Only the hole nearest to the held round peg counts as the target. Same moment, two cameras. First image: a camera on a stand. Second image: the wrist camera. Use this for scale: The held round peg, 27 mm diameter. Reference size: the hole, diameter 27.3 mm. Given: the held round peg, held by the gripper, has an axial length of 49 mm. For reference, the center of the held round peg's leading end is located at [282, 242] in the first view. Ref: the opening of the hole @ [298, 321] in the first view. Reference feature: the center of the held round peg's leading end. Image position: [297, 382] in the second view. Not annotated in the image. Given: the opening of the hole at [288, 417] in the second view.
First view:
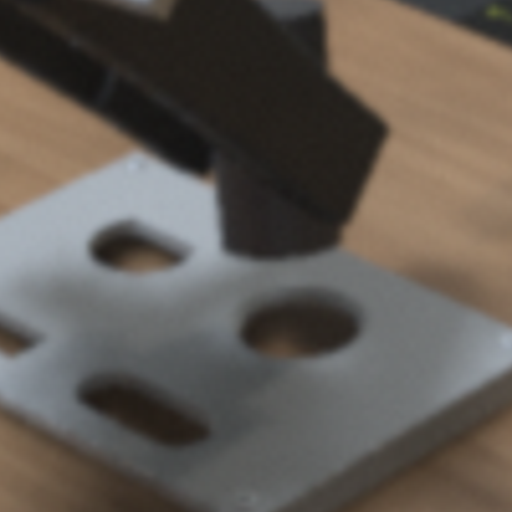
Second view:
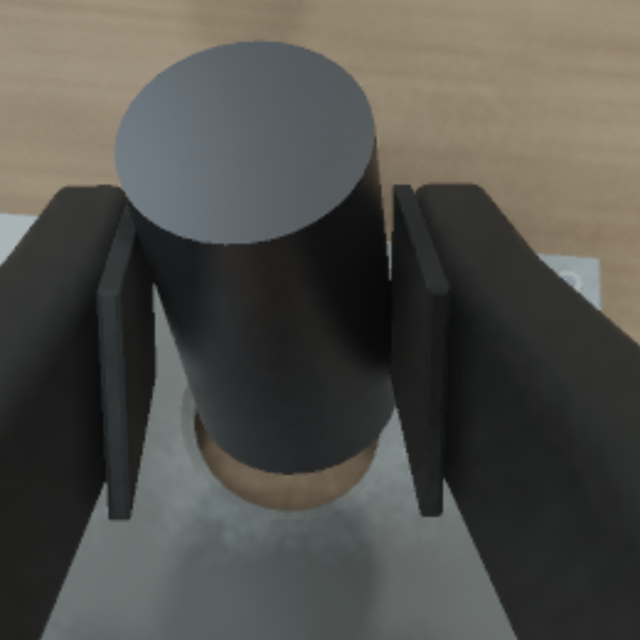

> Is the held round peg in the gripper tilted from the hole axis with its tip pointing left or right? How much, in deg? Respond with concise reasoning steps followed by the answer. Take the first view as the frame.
Tip at [282, 242]
10 mm back along its center line: [278, 196]
If it were straight, that would be at [280, 200]
The difference has a component of 2.0 px left
At about 4.65 px/mm, that's 2.0 / 4.65 = 0.4 mm
Its back end leans asin(0.4 / 10) = 2° that way, so its tip points right
Answer: 2° right
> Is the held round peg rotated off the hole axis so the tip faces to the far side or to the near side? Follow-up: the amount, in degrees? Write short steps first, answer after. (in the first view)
If it were straight, the held round peg would be seen about 61° from end-on
It's seen about 74° from end-on
Its back end leans 74 - 61 = 13° to the far side, so its tip points to the near side
Answer: 13° to the near side
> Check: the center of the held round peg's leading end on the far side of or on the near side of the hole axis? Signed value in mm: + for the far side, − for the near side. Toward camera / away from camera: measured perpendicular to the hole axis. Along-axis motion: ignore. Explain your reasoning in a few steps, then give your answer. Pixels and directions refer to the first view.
The first view: tip at [282, 242], hole at [298, 321]
The second view: tip at [297, 382], hole at [288, 417]
Let g be the gap along the axis, d the offset away from the first view's camera, and s the offset to the right in the first view
s ≈ -2.7 mm
In the first view it looks 16.9 mm out along the axis: 0.86 g + 0.51 d = 16.9
In the second view it looks 0.2 mm across the axis (right is positive): -0.81 d + 0.59 s = 0.2
Solving: g = 21.0 mm, d = -2.2 mm
Answer: -2.2
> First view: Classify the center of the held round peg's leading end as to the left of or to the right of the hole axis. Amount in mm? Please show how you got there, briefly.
Tip at [282, 242], hole at [298, 321]
Gap along the axis ≈ 21.0 mm
Pushed straight in, it lands at [286, 327]
Its miss has a component of 12.0 px left
Scale that way ≈ 4.49 px/mm
Offset = 12.0 / 4.49 = 2.7 mm
Answer: 2.7 mm left
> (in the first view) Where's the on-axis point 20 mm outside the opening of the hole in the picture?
[294, 240]
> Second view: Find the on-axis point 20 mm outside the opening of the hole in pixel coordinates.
[300, 361]
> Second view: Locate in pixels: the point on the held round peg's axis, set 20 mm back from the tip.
[278, 297]
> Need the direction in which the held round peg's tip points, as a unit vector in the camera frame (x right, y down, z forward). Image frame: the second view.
[0.10, 0.53, 0.84]
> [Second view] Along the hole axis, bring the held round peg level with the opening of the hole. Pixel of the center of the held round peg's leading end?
[285, 439]
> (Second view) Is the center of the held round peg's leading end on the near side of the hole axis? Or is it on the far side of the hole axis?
near side
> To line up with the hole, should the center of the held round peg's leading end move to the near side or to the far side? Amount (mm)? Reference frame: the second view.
3.4 mm to the far side
